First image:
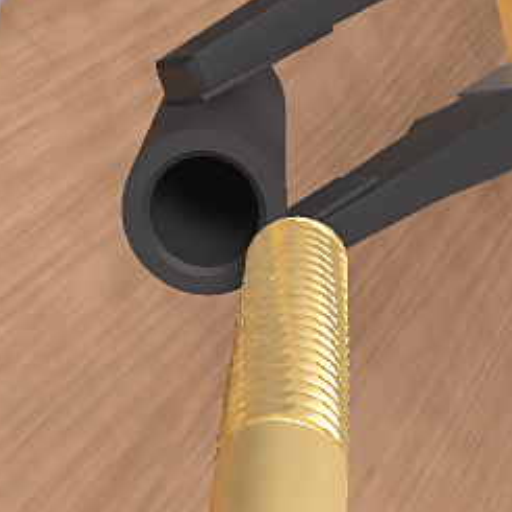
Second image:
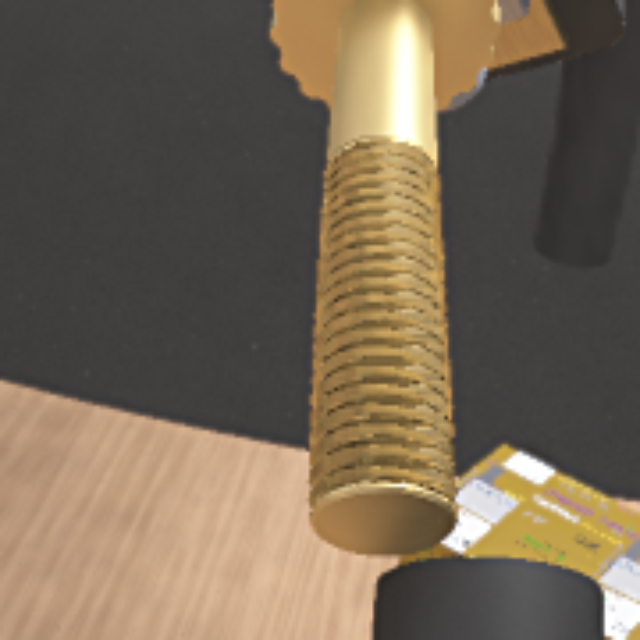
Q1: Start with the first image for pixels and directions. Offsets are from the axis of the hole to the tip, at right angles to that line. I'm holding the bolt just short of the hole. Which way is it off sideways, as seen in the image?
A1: Right.

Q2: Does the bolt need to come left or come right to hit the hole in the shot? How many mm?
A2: Left, 14.6 mm

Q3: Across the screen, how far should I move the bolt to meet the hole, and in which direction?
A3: 14.6 mm to the left

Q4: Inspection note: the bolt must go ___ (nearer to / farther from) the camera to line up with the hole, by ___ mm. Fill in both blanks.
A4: Nearer to, 4.9 mm

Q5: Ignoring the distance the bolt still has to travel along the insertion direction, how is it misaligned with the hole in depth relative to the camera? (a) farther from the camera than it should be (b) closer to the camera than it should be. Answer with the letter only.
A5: a

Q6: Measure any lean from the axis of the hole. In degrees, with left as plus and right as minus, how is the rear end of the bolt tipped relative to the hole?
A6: +2°

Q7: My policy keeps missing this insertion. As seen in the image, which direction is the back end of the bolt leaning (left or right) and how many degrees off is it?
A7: Left, 2 degrees

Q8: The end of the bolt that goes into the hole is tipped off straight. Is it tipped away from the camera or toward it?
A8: toward

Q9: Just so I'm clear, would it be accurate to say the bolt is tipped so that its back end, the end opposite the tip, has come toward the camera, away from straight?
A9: No
